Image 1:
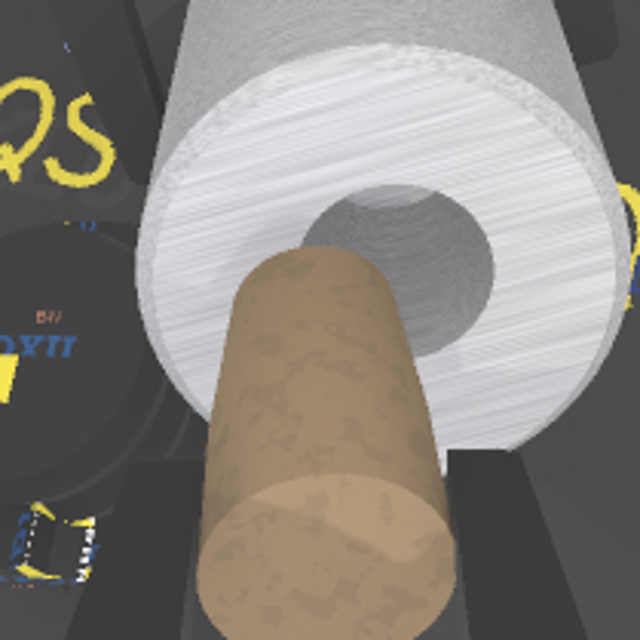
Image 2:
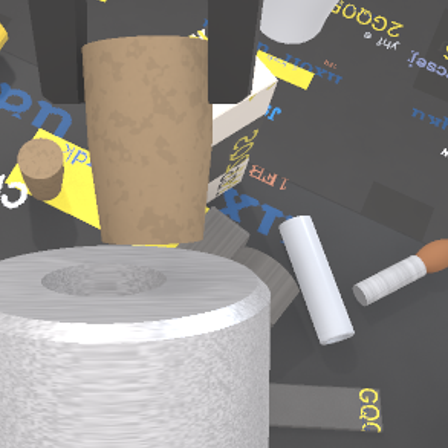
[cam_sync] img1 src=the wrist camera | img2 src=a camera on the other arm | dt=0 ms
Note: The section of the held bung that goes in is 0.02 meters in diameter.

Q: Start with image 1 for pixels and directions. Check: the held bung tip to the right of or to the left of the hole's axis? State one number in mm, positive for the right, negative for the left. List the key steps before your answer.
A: Tip at x=313, y=312, hole at x=394, y=273
Gap along the axis ≈ 7.0 mm
Pushed straight in, it lands at x=314, y=273
Its miss has a component of 80.5 px to the left
Scale that way ≈ 9.64 px/mm
Offset = 80.5 / 9.64 = 8.4 mm
So: -8.4
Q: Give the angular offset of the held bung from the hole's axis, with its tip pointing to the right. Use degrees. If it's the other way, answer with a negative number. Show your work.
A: Tip at x=313, y=312
30 mm back along its center line: x=327, y=562
If it were straight, that would be at x=309, y=528
The difference has a component of 16.3 px to the right
At about 12.31 px/mm, that's 16.3 / 12.31 = 1.3 mm
Its back end leans asin(1.3 / 30) = 2° that way, so its tip points to the left
So: -2
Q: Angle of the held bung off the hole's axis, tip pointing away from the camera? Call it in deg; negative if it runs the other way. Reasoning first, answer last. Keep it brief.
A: Tip at x=313, y=312
30 mm back along its center line: x=327, y=562
If it were straight, that would be at x=309, y=528
The difference has a component of 37.0 px further from the camera
At about 10.33 px/mm, that's 37.0 / 10.33 = 3.6 mm
Its back end leans asin(3.6 / 30) = 7° that way, so its tip points nearer to the camera
So: -7
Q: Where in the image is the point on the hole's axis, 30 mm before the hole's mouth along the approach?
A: x=408, y=469
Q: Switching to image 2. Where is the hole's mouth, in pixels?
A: x=103, y=278
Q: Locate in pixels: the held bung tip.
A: x=152, y=240
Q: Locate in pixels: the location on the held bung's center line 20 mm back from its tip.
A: x=149, y=116
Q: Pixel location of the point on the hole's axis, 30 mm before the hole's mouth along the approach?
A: x=101, y=96
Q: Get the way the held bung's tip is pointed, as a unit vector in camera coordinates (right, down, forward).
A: [0.03, 1.00, 0.00]
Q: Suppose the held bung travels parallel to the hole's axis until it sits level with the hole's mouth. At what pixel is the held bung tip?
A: x=152, y=282
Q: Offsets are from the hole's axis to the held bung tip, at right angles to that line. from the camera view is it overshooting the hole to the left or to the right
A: to the right
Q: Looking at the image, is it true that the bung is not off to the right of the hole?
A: No
